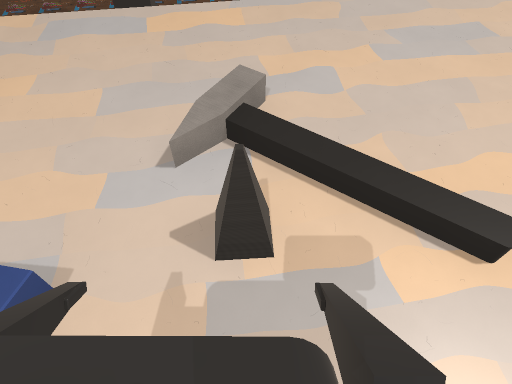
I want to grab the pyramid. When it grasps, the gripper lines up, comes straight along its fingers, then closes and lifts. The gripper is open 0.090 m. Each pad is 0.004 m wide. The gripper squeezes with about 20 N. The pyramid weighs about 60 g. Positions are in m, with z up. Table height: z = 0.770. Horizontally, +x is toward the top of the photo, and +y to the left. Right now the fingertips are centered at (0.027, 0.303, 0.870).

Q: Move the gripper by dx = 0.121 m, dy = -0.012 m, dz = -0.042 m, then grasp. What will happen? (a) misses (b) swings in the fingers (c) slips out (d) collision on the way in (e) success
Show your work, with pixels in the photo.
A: Open fingertips: (178, 145) and (306, 146)
Their height above the table: 0.058 m
Way in: clear.
The fingers overlap it by 0.052 m from their tips.
Width at the pads: 0.008 m
Once gripped, the pads press on it about 15° from head-on.
Weight: about 60 g
Center of mass: (242, 214)
The pads can hold that.
Answer: e

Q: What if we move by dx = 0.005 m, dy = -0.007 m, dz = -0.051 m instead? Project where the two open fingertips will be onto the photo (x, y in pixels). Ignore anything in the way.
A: (141, 315) and (313, 316)

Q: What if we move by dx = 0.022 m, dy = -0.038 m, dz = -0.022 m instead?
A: (196, 260) and (382, 261)

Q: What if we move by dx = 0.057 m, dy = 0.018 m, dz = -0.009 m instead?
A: (90, 187) and (265, 188)

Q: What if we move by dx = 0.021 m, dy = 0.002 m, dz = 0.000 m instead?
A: (97, 239) and (305, 240)

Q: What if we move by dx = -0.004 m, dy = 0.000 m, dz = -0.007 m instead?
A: (90, 302) and (313, 302)

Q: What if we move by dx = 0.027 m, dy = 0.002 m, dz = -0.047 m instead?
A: (130, 272) and (294, 273)

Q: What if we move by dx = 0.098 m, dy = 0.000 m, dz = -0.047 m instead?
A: (156, 174) and (290, 174)
